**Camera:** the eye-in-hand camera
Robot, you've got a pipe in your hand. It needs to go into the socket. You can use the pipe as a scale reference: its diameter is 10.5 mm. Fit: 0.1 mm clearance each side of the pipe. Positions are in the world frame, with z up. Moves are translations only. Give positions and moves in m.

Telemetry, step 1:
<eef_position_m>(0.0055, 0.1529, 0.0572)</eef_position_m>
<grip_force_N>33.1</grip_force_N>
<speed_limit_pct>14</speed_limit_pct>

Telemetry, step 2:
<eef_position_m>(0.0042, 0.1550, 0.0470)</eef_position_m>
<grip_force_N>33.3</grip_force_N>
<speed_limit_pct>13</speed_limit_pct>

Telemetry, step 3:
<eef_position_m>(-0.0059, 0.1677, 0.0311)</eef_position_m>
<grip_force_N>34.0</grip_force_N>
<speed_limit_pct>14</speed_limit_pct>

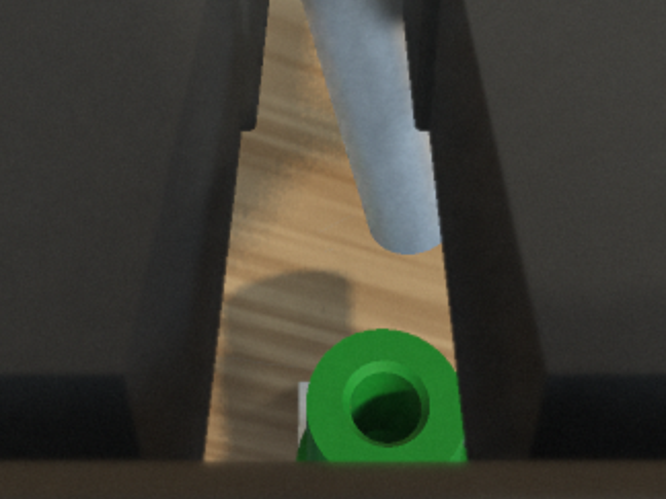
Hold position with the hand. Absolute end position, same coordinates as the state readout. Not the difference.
(-0.0059, 0.1677, 0.0311)

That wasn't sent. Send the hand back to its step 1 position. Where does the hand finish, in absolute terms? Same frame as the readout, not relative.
(0.0055, 0.1529, 0.0572)
